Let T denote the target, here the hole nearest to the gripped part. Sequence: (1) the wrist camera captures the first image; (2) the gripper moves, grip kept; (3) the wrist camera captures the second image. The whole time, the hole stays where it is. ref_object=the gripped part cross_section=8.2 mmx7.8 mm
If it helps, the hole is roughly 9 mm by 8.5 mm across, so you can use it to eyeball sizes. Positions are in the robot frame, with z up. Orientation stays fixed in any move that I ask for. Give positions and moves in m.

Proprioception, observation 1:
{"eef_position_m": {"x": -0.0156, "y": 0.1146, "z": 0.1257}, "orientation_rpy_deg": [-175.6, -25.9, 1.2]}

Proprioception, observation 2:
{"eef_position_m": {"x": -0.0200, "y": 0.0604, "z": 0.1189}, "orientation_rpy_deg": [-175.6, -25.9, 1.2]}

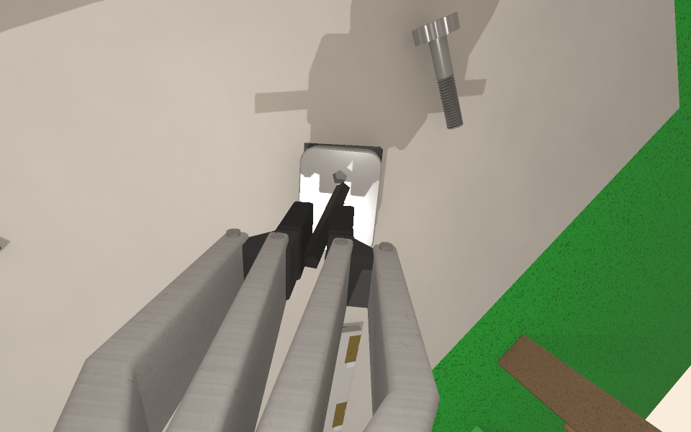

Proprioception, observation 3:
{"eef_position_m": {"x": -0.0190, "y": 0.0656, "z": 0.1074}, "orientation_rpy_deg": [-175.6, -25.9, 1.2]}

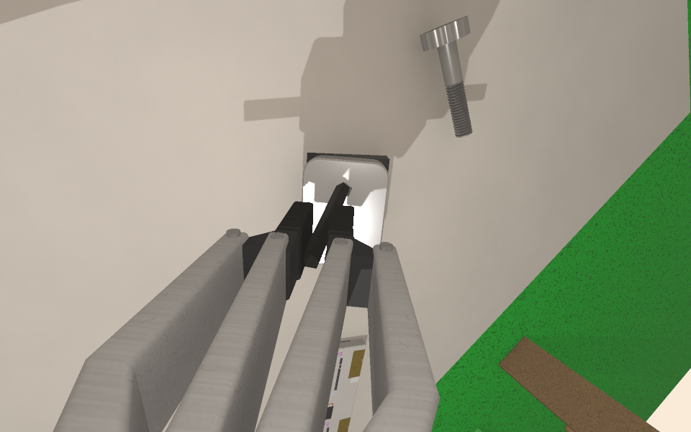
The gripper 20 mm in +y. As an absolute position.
{"x": -0.0190, "y": 0.0856, "z": 0.1074}

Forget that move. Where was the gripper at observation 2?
{"x": -0.0200, "y": 0.0604, "z": 0.1189}
